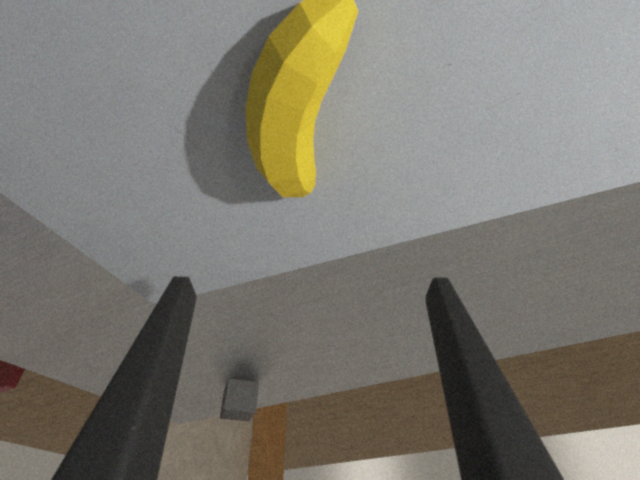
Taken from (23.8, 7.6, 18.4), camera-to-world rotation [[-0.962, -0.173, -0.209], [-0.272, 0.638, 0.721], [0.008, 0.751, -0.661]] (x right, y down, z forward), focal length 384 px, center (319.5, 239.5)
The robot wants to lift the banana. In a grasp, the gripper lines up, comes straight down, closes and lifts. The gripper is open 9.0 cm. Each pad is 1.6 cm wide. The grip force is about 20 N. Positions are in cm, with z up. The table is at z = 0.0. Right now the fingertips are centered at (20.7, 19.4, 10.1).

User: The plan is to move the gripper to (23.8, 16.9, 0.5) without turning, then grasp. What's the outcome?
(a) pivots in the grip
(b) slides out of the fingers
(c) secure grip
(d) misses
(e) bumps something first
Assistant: c

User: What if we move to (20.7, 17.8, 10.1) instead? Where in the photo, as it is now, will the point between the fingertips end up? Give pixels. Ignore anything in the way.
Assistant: (323, 262)

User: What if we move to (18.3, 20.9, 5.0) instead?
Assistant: (351, 228)

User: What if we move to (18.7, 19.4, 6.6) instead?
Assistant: (354, 229)

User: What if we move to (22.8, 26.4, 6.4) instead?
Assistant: (244, 295)

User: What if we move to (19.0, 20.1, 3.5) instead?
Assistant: (341, 193)

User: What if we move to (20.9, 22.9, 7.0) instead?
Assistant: (289, 274)

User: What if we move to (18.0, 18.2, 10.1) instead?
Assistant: (390, 281)

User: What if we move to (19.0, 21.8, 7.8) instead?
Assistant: (333, 281)
